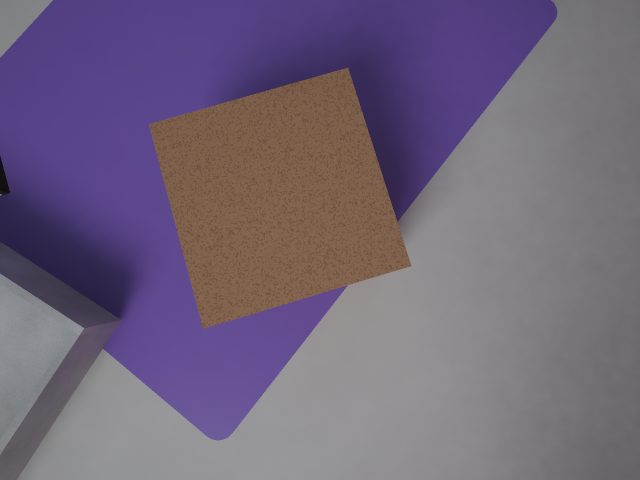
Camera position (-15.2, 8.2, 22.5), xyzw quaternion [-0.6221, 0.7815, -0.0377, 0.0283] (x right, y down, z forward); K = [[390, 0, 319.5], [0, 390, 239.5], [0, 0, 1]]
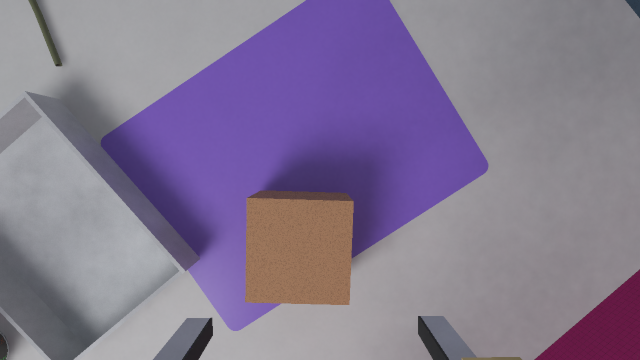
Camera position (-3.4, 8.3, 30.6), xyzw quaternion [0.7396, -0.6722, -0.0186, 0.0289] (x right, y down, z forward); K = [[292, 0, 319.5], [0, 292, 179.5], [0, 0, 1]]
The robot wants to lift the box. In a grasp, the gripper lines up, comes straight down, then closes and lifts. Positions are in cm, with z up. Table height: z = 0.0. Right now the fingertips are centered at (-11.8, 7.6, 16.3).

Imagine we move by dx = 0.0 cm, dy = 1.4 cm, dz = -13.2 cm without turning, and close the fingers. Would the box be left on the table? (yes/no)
no

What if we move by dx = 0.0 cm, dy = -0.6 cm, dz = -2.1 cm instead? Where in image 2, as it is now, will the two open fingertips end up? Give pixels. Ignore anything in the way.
(235, 306) and (414, 305)

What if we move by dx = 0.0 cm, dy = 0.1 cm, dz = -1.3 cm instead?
(220, 312) and (408, 311)

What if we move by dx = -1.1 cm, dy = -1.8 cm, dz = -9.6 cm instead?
(273, 275) and (397, 274)

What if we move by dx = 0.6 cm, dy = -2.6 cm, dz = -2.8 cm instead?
(273, 293) and (445, 292)

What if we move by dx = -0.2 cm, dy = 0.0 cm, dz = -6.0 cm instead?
(242, 281) and (388, 280)

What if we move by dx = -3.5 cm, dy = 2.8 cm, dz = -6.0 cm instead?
(199, 322) and (344, 321)
